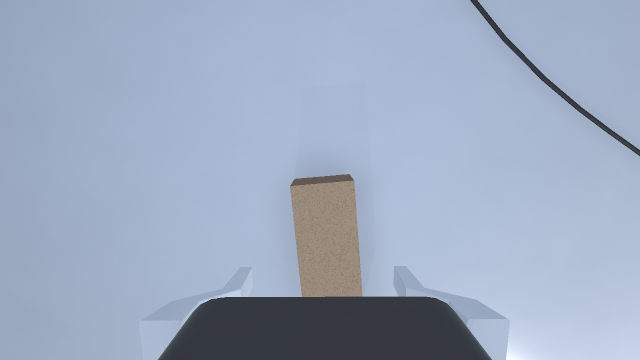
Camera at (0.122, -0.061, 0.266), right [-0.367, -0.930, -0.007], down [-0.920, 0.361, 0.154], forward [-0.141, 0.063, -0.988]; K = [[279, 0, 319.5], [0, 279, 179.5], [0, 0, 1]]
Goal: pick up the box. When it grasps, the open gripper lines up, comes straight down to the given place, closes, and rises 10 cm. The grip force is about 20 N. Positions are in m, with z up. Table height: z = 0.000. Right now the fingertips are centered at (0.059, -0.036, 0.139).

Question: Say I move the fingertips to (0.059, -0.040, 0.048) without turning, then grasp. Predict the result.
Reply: The fingers miss it, and close on air.

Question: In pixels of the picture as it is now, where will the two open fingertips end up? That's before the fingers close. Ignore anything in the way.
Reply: (283, 219) and (368, 218)

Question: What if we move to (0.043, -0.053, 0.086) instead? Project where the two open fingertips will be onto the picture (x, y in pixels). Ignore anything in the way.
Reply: (302, 250) and (404, 249)

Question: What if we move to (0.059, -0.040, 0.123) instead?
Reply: (265, 260) and (392, 259)

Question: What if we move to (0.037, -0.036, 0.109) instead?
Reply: (278, 283) and (392, 283)

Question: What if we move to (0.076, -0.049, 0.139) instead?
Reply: (263, 237) and (408, 236)

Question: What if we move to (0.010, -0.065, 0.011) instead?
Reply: (333, 244) and (405, 244)

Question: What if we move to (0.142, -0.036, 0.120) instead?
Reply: (197, 118) and (331, 117)

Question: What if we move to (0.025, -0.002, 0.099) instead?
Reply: (240, 310) and (345, 309)
